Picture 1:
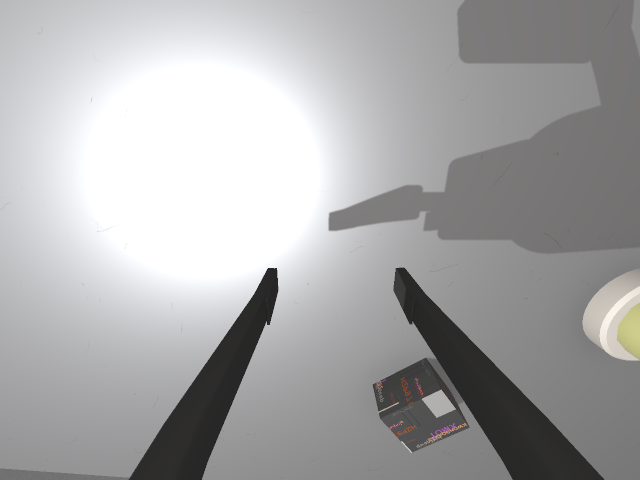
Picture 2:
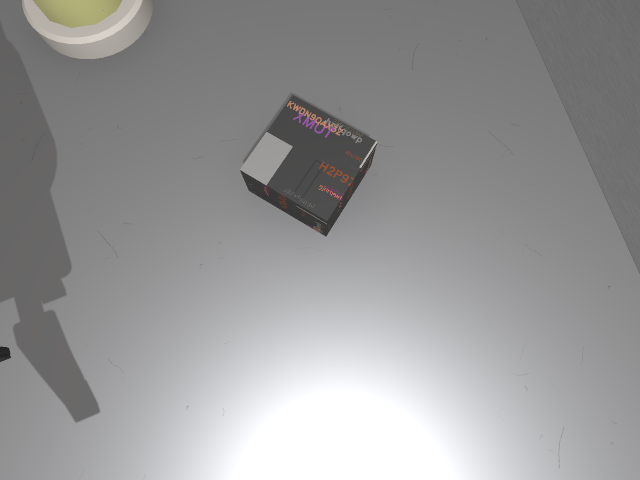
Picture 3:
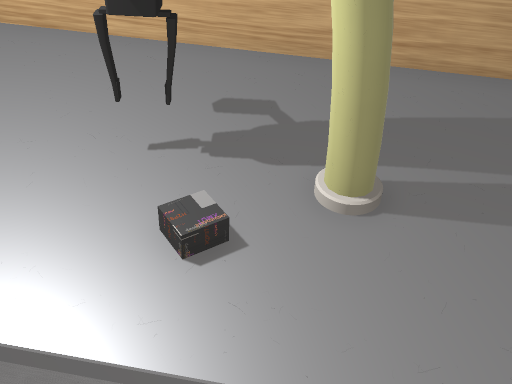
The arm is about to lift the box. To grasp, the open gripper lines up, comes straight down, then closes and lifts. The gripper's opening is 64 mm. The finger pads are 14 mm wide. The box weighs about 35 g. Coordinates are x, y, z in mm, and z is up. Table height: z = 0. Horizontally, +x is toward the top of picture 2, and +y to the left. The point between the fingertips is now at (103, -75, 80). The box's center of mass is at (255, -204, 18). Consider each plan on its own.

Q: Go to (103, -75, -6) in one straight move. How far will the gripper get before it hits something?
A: About 80 mm

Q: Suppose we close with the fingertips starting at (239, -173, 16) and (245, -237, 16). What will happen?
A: A finger hits the box on the way in.

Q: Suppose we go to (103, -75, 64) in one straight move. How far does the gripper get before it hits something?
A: All the way
